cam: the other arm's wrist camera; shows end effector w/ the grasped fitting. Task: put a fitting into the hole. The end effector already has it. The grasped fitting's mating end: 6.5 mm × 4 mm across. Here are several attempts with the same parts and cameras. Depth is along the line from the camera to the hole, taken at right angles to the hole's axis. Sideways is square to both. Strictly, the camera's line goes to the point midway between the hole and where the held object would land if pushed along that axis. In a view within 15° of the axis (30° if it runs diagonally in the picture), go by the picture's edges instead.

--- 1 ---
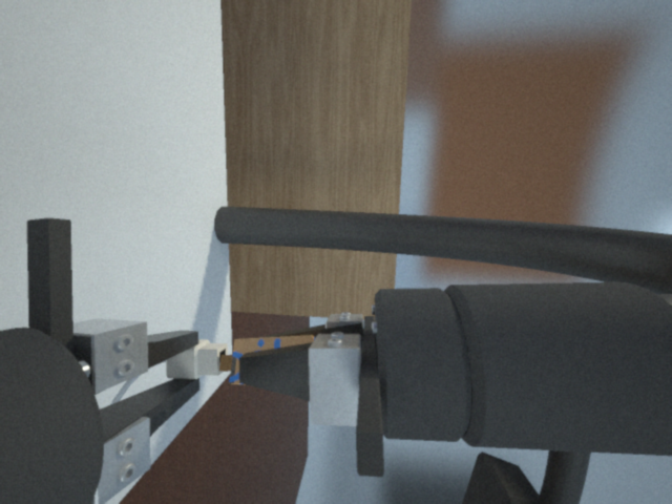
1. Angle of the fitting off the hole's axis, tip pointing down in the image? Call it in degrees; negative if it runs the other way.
3
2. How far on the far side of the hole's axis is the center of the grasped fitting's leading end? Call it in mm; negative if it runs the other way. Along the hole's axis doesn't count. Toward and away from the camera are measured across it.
-2.8
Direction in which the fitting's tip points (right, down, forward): [-0.99, 0.08, 0.09]

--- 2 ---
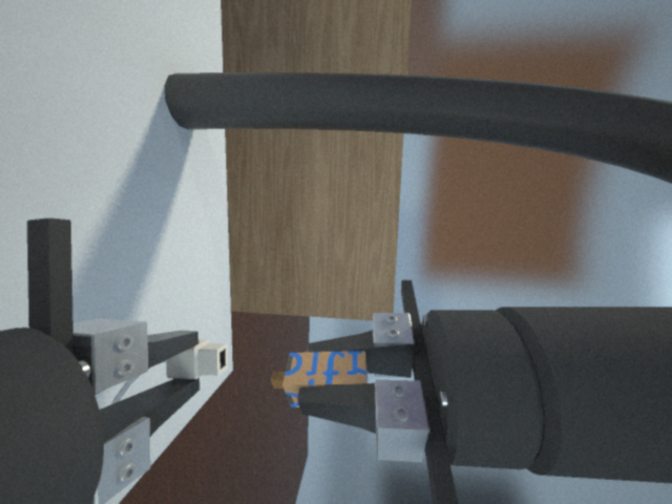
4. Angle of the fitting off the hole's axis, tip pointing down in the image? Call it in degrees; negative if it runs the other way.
2
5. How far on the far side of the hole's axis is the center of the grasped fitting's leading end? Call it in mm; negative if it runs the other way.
4.3
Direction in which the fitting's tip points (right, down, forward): [-0.99, 0.07, 0.12]

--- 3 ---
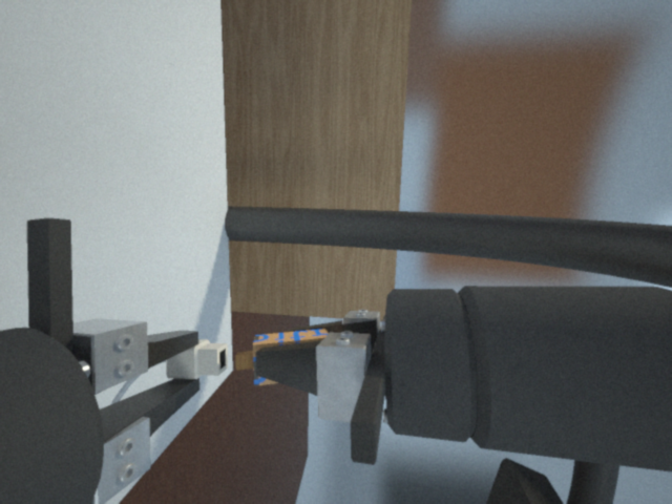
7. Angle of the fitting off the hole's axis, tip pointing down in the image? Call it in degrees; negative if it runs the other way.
7
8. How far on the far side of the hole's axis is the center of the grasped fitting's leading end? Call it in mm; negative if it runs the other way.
-1.1
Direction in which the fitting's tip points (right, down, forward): [-0.98, 0.04, -0.21]

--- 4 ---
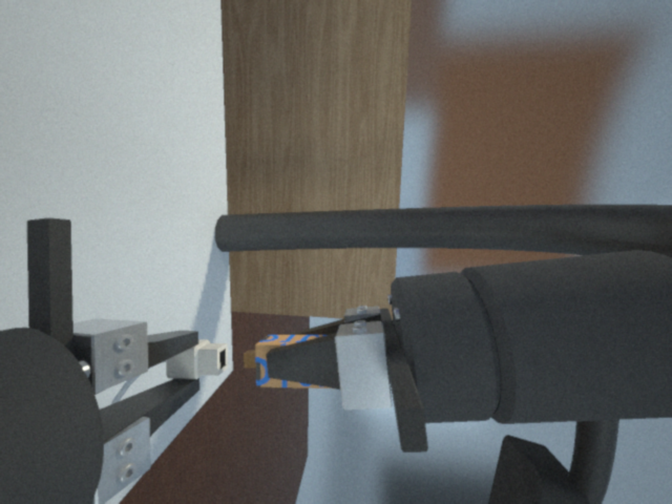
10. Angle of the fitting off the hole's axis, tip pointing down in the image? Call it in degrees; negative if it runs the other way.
0
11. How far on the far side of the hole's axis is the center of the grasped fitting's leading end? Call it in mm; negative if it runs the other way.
-0.1
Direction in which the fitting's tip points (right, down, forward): [-0.99, 0.03, 0.12]

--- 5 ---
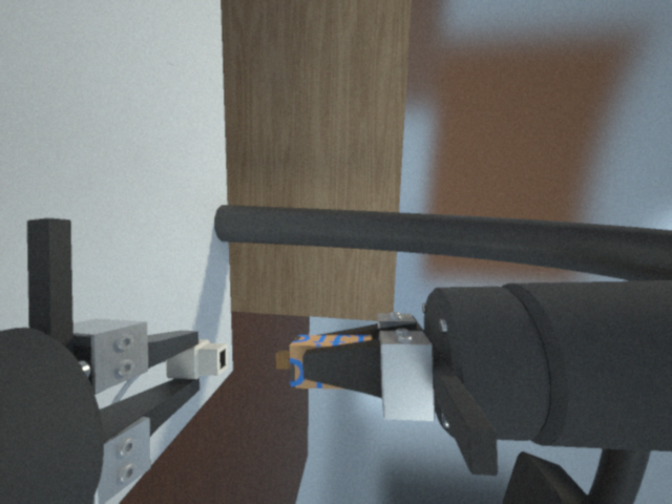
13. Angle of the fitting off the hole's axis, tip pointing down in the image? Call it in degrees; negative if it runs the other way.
0
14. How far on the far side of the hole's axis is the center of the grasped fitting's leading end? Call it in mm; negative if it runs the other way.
0.0
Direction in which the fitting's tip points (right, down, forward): [-0.99, 0.03, 0.11]

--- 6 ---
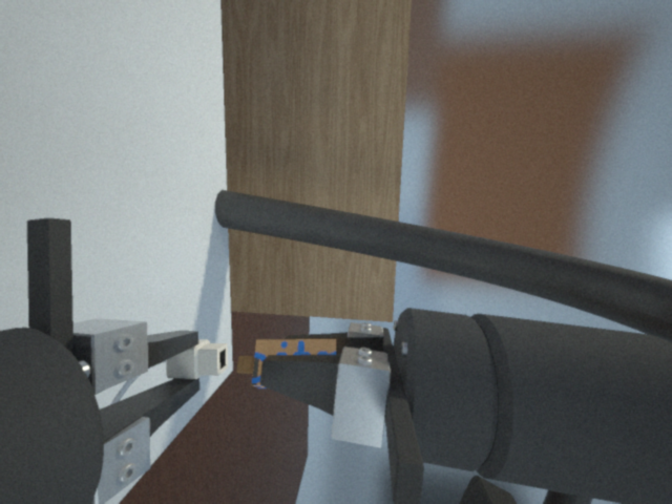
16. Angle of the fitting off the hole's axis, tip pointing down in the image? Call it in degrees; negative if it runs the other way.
2
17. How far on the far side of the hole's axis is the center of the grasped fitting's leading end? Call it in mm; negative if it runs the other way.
-4.8
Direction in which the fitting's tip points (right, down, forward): [-1.00, -0.01, -0.06]

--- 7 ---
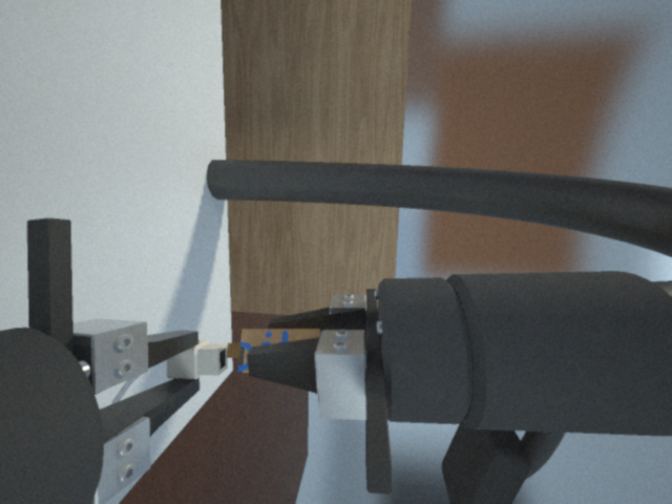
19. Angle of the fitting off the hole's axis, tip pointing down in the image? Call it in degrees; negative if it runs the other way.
0
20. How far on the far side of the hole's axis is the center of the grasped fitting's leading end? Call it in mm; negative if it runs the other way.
-1.6
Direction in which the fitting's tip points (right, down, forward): [-1.00, 0.01, 0.04]
